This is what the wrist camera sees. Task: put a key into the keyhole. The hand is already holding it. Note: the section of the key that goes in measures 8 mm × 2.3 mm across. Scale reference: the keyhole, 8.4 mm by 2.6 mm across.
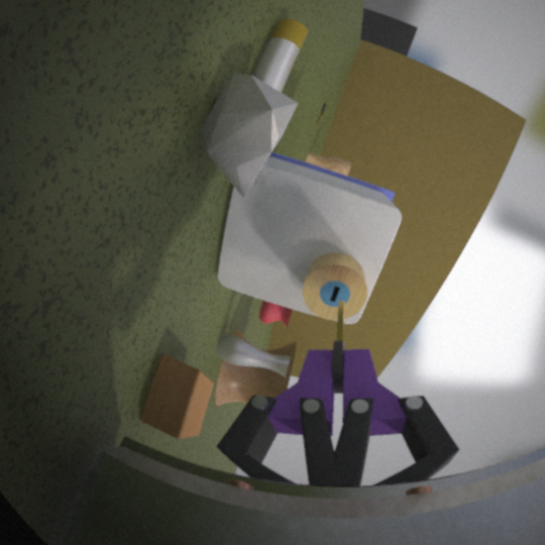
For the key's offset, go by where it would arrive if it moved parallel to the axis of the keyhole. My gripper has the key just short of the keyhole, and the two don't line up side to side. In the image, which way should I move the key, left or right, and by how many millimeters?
Left, 3.0 mm
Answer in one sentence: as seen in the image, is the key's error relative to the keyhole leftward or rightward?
Its error is rightward.
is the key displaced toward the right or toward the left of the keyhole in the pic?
toward the right
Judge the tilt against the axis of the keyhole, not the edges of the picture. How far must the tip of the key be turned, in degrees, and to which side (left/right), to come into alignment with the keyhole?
2 degrees, left
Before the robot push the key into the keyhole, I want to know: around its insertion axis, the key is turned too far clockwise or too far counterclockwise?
Too far counterclockwise
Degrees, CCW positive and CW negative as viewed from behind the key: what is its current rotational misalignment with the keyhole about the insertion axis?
21°
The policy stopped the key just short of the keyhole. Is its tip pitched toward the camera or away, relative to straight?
Its tip is pitched toward the camera.
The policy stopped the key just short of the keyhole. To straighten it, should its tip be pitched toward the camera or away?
Its tip should be pitched away from the camera.
